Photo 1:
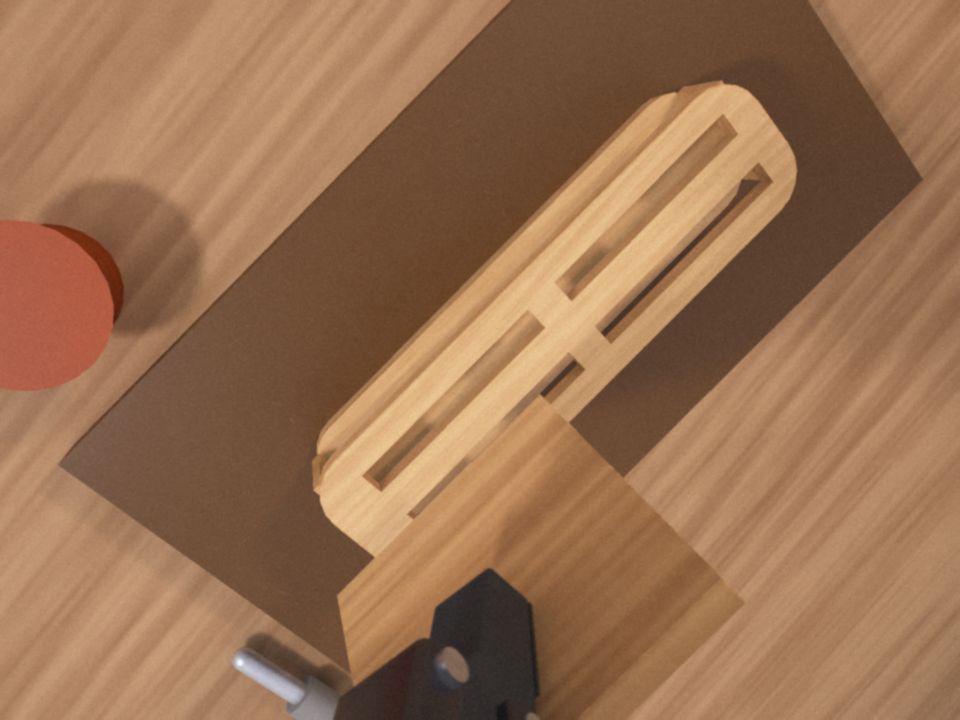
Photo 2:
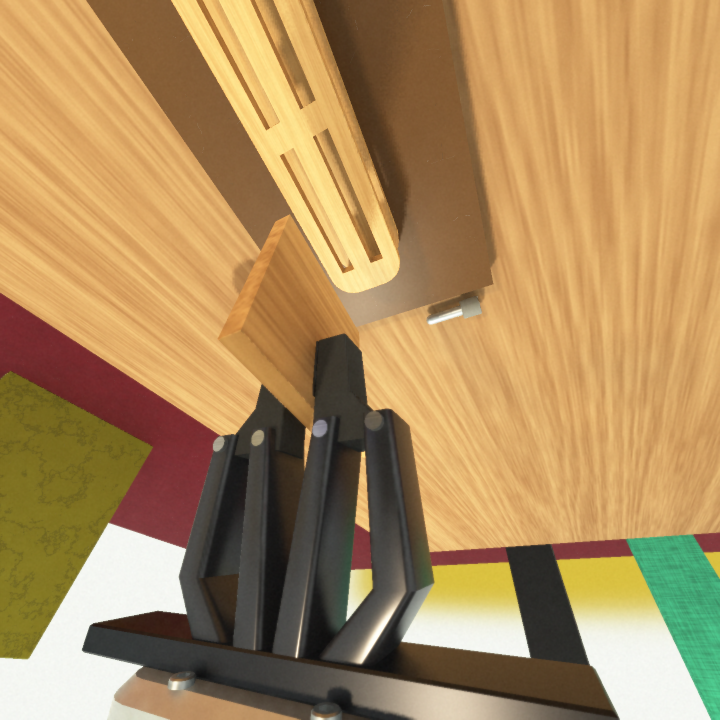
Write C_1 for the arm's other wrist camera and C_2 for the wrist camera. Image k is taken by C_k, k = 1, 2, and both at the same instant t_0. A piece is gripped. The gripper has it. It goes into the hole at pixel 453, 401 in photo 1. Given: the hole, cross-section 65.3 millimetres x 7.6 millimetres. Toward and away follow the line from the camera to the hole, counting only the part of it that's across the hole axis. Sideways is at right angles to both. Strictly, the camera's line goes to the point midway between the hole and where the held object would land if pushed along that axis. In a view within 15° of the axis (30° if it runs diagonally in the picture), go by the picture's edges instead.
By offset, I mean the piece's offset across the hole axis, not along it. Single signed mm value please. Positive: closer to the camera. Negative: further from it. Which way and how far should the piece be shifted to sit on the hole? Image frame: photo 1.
4.9

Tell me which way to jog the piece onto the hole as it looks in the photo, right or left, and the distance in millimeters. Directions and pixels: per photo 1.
Right, 13.2 millimeters

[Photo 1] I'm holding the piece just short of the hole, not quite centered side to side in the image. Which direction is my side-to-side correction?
Rightward.

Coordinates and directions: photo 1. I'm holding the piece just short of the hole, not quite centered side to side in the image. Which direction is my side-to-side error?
Leftward.

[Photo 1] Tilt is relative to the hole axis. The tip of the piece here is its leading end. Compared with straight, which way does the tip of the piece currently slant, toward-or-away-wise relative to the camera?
Toward the camera

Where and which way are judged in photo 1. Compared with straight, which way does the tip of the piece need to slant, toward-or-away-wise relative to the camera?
Away from the camera

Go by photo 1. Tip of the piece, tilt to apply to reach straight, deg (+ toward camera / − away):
-4.7°
